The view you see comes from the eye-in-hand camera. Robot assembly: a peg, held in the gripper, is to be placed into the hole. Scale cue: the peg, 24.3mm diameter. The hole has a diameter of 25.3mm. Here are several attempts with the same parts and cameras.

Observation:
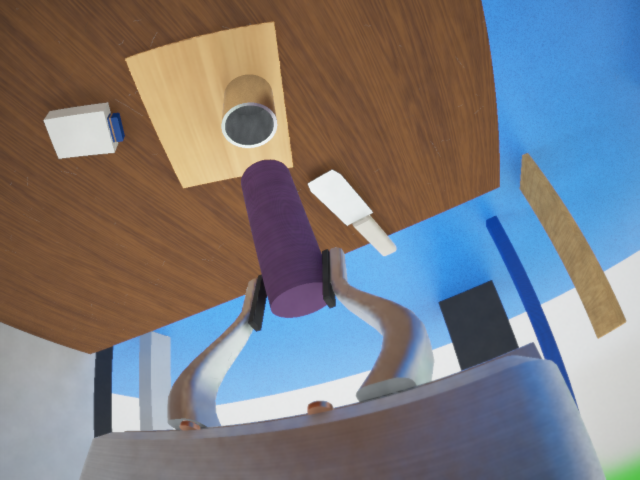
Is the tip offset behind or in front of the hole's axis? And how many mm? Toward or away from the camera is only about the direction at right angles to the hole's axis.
behind, 13.5 mm

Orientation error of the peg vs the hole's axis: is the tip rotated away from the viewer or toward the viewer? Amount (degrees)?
away, 4°

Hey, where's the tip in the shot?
(265, 179)

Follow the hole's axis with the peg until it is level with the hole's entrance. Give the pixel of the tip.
(262, 145)

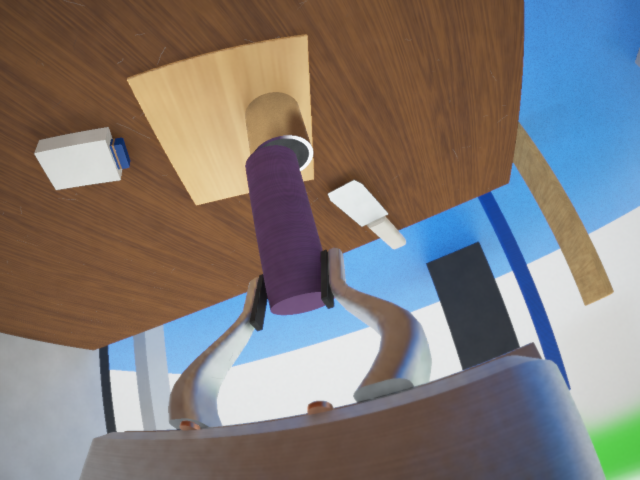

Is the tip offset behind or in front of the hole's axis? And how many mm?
behind, 1.9 mm

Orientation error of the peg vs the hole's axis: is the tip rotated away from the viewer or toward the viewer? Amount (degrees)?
0°

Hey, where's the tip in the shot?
(271, 163)

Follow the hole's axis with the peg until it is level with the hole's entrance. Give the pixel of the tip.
(271, 163)

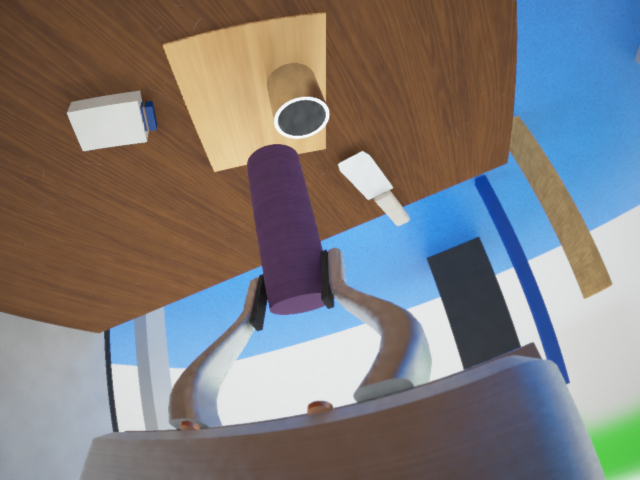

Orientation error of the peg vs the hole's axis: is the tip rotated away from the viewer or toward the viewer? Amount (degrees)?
0°

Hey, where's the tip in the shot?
(273, 162)

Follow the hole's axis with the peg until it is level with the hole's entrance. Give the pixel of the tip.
(265, 125)

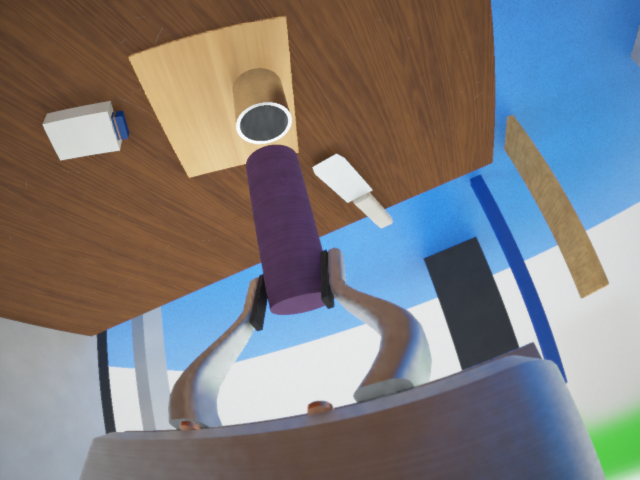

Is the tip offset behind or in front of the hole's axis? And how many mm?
0.0 mm

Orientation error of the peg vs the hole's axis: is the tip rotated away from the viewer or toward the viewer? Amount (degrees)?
0°

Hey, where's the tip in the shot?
(271, 162)

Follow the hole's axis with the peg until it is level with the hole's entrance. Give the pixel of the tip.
(264, 124)

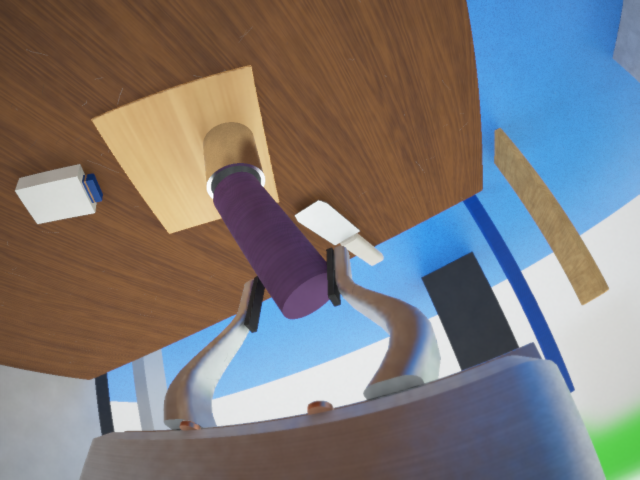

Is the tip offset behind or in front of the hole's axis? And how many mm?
behind, 1.9 mm

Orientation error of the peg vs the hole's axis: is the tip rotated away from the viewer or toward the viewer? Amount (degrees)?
away, 10°

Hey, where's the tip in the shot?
(236, 193)

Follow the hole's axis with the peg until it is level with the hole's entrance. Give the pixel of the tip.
(235, 187)

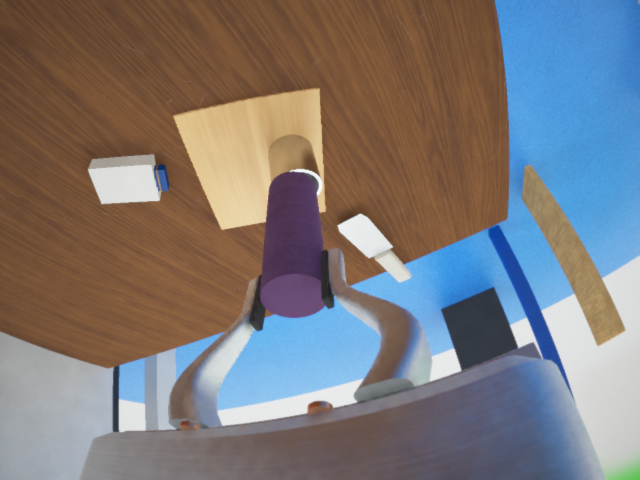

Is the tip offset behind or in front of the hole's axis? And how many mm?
in front, 12.7 mm

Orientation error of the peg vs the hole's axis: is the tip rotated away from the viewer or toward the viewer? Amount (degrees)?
away, 14°

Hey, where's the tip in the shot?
(292, 192)

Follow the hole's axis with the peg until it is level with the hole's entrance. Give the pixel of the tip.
(289, 173)

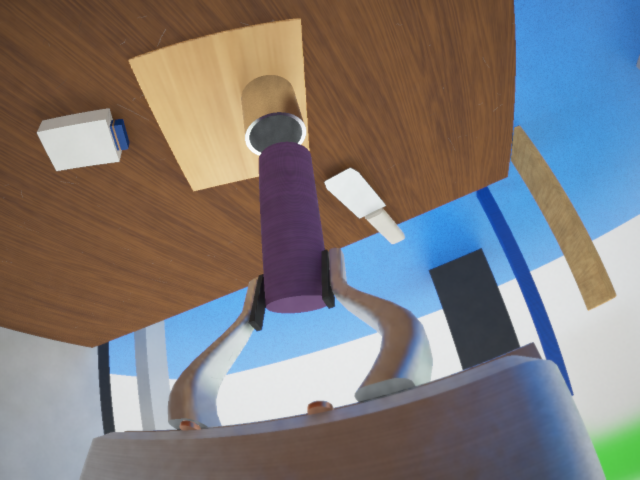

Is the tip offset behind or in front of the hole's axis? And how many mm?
behind, 5.4 mm

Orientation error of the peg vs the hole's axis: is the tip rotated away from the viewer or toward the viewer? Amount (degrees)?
toward, 2°

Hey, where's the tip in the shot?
(284, 159)

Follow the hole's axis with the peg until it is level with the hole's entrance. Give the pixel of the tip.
(281, 143)

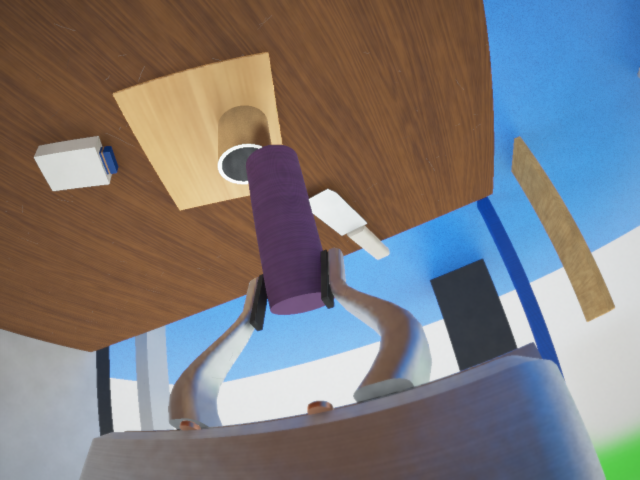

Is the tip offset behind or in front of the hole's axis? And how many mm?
in front, 10.4 mm

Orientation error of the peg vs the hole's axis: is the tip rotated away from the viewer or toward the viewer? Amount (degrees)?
toward, 3°

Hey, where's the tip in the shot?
(271, 162)

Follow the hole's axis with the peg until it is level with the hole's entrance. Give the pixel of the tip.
(269, 147)
